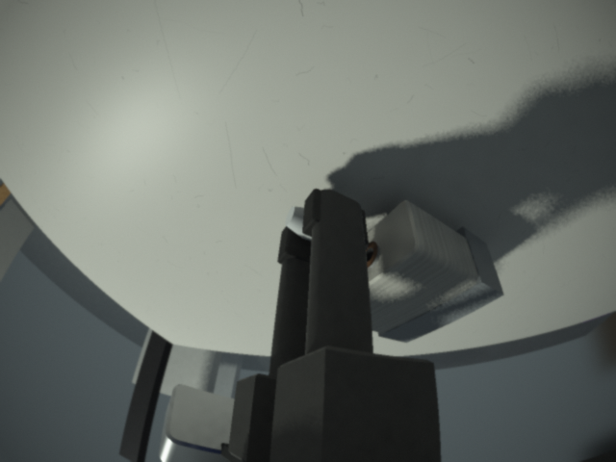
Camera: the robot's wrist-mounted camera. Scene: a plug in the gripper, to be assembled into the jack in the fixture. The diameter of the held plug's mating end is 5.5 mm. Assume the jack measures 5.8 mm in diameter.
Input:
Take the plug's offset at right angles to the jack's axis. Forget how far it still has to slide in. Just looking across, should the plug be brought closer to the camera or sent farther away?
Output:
closer
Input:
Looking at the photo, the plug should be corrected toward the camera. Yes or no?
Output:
Yes
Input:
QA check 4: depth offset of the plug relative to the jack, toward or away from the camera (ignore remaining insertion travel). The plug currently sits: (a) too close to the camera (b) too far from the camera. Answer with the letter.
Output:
b
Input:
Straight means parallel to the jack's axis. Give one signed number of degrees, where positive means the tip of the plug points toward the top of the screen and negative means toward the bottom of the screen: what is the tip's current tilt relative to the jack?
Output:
2
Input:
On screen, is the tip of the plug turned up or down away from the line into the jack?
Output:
up
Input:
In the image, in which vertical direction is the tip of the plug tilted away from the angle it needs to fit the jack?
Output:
Up
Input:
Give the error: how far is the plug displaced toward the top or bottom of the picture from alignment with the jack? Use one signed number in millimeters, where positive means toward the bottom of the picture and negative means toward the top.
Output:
-2.3 mm
